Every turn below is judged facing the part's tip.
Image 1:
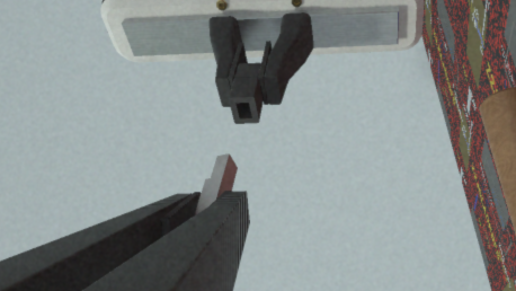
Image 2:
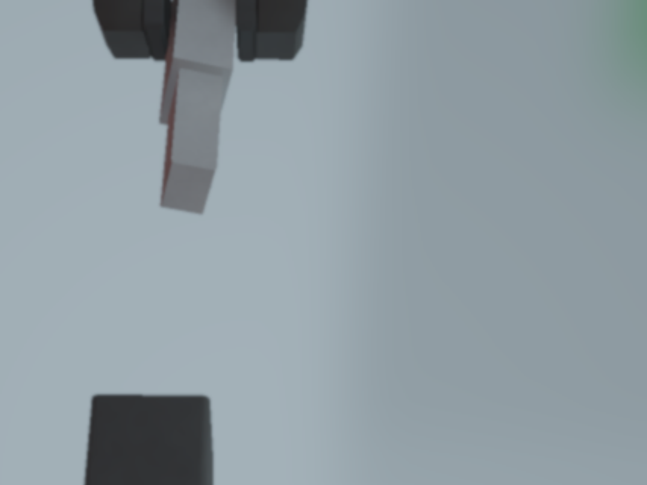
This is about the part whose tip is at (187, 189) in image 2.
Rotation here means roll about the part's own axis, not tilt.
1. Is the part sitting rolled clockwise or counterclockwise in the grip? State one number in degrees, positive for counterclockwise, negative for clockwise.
-13
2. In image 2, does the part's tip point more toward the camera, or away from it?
Toward
